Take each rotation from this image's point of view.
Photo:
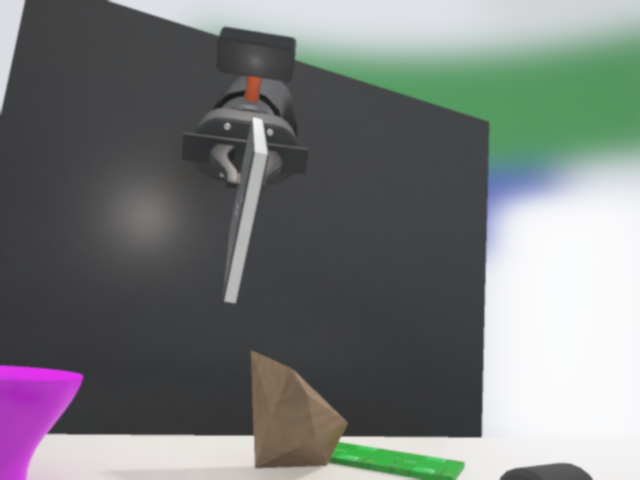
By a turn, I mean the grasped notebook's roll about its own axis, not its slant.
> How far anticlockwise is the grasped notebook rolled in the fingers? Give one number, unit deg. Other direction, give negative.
-5
